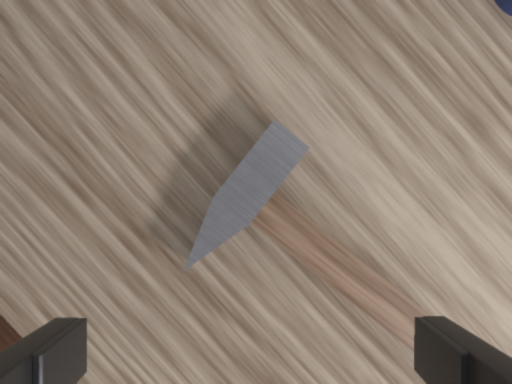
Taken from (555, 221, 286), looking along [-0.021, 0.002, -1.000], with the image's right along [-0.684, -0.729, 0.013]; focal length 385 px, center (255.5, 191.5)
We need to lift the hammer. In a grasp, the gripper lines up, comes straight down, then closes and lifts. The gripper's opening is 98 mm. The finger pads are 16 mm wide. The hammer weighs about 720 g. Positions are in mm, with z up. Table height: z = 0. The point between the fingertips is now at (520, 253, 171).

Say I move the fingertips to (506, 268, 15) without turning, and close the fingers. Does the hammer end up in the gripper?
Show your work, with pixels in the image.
Open fingertips: (179, 281) and (318, 281)
Their height above the table: 15 mm
Way in: a finger hits the hammer at (320, 272).
Answer: No.
